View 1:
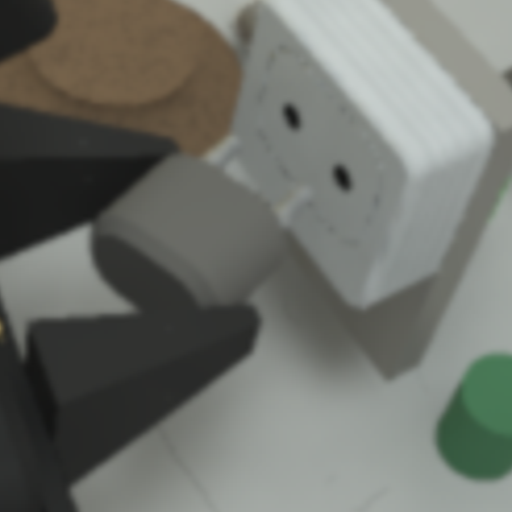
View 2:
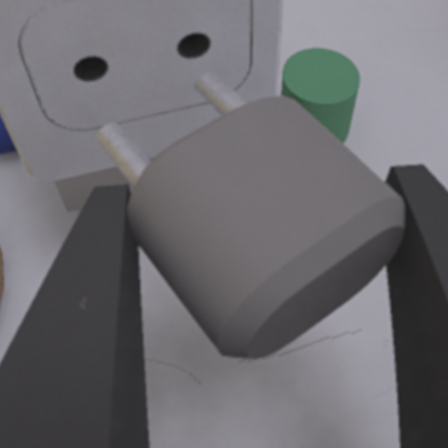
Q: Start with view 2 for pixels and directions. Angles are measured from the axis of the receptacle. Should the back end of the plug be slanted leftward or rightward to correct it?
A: It should be slanted leftward.

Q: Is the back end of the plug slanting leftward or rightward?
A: It slants rightward.
